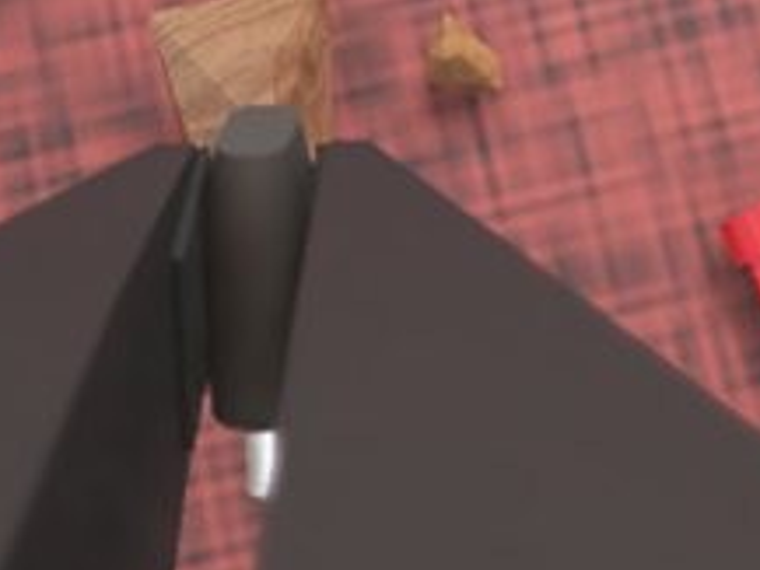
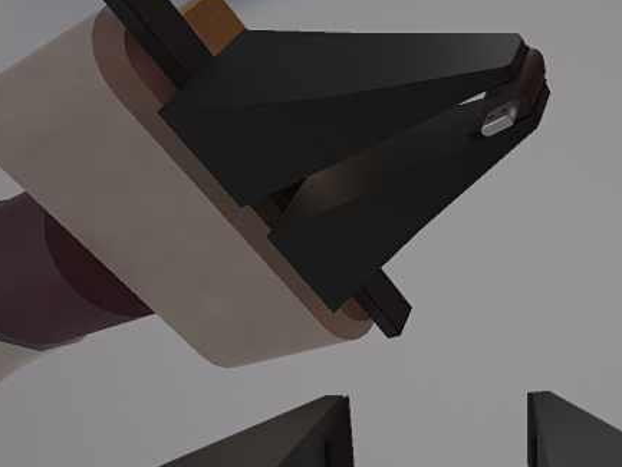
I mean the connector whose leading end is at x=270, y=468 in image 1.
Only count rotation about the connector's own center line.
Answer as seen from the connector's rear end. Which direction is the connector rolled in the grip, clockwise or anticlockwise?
clockwise

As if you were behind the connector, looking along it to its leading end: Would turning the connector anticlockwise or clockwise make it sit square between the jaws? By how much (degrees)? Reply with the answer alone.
7° anticlockwise
